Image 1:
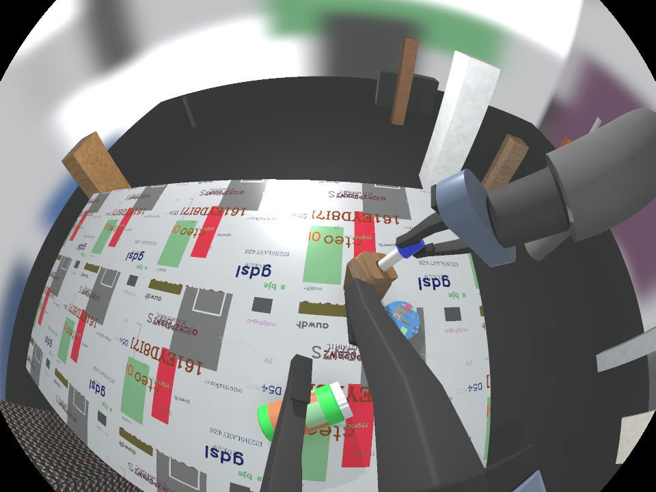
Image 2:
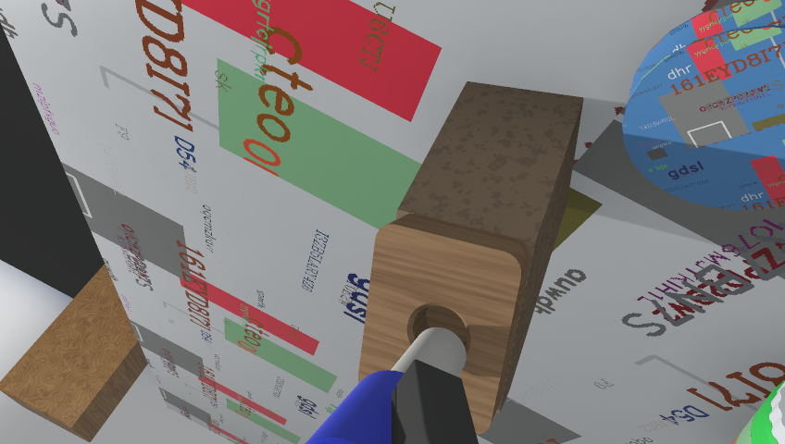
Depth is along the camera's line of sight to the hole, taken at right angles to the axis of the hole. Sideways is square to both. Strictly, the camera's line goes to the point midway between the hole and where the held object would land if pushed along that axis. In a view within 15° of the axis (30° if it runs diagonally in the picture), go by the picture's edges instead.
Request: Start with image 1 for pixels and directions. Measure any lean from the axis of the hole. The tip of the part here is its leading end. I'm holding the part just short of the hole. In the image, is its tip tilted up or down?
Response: Up
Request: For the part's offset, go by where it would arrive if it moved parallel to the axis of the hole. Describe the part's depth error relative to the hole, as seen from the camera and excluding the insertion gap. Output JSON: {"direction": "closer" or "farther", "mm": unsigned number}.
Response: {"direction": "closer", "mm": 4}
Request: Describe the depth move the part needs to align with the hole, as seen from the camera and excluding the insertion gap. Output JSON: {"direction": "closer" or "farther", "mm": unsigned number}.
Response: {"direction": "farther", "mm": 4}
